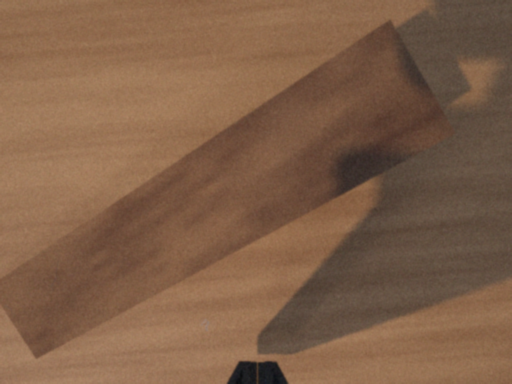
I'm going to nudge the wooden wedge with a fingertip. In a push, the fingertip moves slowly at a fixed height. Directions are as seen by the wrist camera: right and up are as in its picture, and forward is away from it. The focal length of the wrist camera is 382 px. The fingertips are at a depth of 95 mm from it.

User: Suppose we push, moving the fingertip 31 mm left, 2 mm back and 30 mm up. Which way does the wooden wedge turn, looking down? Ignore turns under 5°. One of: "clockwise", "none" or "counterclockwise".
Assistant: clockwise

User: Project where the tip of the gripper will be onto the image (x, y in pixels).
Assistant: (130, 251)
